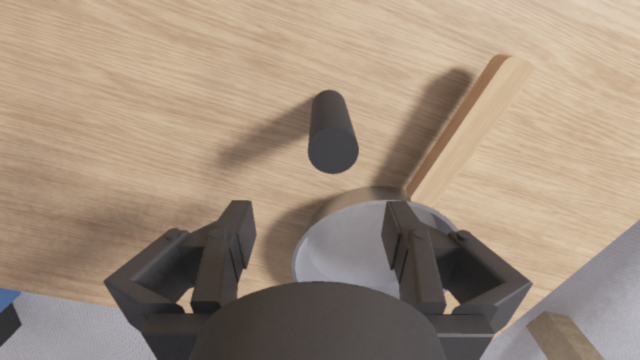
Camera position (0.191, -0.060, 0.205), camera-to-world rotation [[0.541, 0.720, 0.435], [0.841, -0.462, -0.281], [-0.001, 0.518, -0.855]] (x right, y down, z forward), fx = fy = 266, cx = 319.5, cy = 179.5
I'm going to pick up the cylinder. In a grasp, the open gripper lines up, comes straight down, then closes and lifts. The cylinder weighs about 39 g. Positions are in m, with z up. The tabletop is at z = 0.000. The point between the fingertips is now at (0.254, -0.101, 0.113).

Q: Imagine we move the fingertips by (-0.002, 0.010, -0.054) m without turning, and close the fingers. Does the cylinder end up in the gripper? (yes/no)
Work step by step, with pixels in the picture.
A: Open fingertips: (283, 151) and (378, 152)
Their height above the table: 0.058 m
Way in: clear.
The fingers overlap it by 0.022 m from their tips.
Width at the pads: 0.025 m
Once gripped, the pads press on it about 5° from head-on.
Weight: about 39 g
Center of mass: (330, 125), 0.008 m horizontally from the middle of where it's gripped
The pads can hold that.
Answer: yes

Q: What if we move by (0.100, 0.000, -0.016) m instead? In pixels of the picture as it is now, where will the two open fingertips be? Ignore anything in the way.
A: (357, 301) and (444, 302)

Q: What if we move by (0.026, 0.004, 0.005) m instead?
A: (296, 258) and (418, 259)

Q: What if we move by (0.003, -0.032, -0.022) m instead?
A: (221, 220) and (324, 220)

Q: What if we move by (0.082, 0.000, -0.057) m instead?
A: (340, 240) and (415, 241)
